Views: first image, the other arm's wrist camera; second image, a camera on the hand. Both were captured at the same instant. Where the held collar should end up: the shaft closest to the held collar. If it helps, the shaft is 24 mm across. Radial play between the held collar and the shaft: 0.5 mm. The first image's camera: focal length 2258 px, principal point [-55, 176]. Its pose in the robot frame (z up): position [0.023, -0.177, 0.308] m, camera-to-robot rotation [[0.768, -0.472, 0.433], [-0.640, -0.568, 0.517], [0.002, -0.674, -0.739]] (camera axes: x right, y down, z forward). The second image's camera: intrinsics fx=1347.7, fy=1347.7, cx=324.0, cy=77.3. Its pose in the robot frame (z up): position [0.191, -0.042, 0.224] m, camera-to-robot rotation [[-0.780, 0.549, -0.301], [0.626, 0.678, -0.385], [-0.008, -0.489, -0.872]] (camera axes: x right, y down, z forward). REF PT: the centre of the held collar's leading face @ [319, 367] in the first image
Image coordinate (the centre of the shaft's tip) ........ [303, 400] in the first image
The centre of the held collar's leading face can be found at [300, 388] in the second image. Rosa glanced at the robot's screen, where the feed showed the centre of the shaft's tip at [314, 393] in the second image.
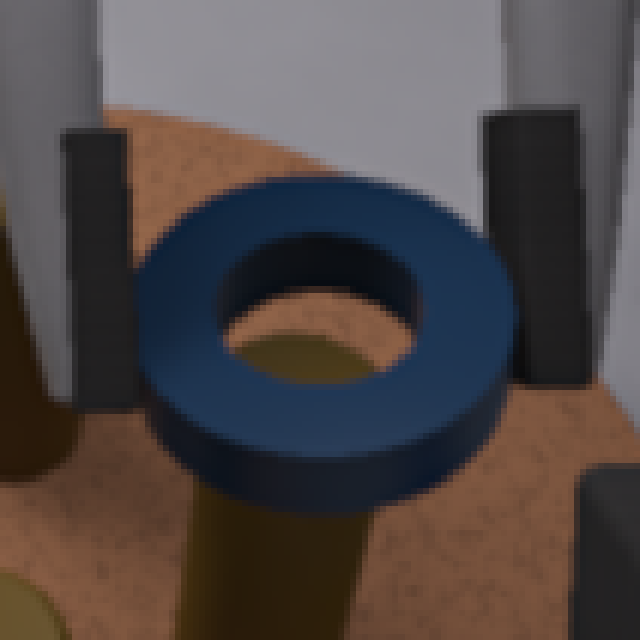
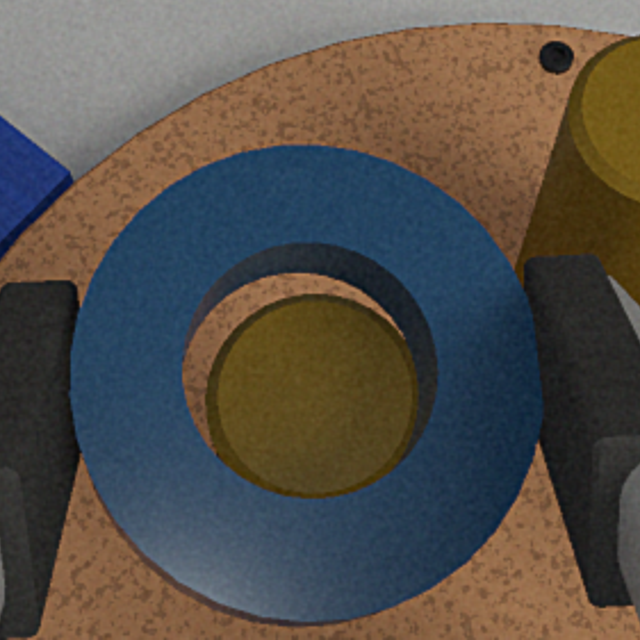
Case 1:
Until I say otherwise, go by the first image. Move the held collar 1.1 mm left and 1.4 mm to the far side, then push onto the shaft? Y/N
No. That move goes the wrong way. Swing the held collar's upper end 8° right and 2° to the near side, pivoting on its bottom. Shift the held collar 1.1 mm left and 1.4 mm to the near side. Then guide it straight on.
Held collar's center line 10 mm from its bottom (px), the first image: [318, 311]
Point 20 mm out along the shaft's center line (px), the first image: [323, 297]
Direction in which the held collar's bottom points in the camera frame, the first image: [0.12, 0.72, 0.68]
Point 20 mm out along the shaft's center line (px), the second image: [311, 334]
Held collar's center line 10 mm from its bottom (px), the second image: [310, 367]
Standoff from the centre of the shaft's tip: 5.4 mm
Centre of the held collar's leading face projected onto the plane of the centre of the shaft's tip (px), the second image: [301, 403]
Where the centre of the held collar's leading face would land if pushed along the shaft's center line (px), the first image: [313, 393]

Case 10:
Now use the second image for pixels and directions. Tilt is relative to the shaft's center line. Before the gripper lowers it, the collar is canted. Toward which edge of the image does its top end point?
Right

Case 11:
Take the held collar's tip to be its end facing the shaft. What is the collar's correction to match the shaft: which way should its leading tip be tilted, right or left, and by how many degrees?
Right, 7 degrees

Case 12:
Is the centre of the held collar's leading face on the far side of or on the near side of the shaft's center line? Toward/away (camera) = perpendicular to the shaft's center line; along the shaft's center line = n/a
Near side
